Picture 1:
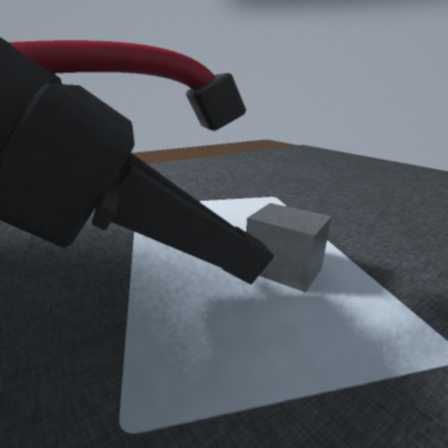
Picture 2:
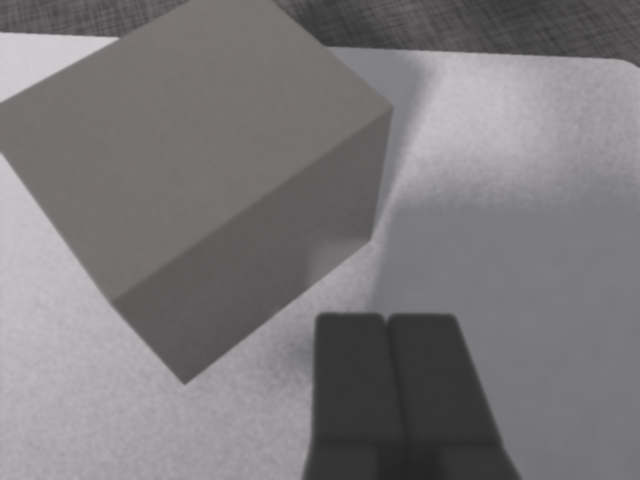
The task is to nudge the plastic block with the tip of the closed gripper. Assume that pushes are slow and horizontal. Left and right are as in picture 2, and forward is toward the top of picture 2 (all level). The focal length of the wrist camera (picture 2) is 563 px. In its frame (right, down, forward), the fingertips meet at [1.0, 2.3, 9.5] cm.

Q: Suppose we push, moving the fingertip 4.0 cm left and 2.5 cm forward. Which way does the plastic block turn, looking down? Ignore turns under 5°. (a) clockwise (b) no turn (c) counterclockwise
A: a

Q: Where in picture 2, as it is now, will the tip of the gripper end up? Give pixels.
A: [165, 244]

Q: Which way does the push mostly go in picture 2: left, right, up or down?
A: left
